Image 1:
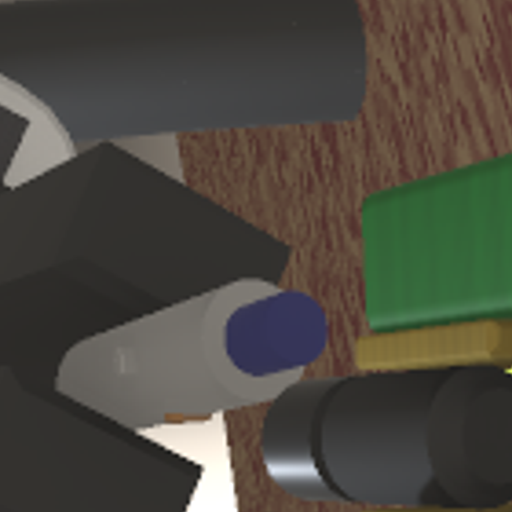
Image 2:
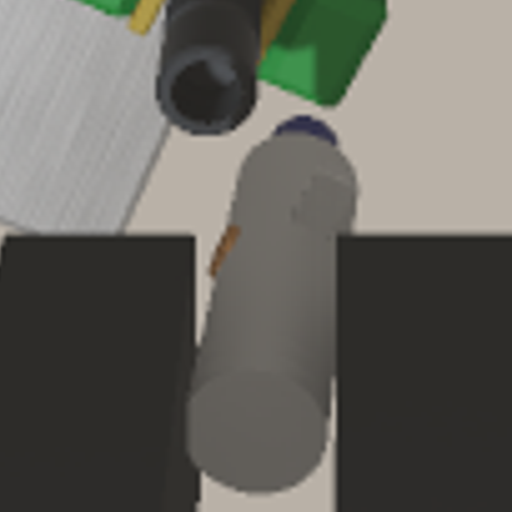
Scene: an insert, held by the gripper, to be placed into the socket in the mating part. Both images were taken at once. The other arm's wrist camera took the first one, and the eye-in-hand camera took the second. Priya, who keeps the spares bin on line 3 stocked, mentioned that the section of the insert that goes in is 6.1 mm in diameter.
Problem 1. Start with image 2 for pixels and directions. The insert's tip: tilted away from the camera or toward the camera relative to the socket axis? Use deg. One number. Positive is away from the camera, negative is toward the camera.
0

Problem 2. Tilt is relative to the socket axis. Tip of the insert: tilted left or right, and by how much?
Right by 5°

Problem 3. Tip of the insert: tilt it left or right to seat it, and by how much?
Left by 5°

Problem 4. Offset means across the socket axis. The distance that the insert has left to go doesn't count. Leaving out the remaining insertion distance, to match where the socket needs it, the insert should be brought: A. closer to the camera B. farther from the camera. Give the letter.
A

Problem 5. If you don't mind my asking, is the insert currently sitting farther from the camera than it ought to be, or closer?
farther
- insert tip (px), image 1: (297, 327)
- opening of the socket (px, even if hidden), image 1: (311, 439)
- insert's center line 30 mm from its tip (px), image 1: (138, 376)
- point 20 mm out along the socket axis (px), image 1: (199, 441)
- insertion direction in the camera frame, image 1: [0.24, -0.03, -0.97]
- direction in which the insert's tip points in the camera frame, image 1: [0.27, -0.11, -0.96]
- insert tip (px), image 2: (304, 145)
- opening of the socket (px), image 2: (206, 93)
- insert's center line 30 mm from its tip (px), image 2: (267, 358)
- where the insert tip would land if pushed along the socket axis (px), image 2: (304, 116)
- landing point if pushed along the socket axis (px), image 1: (328, 322)
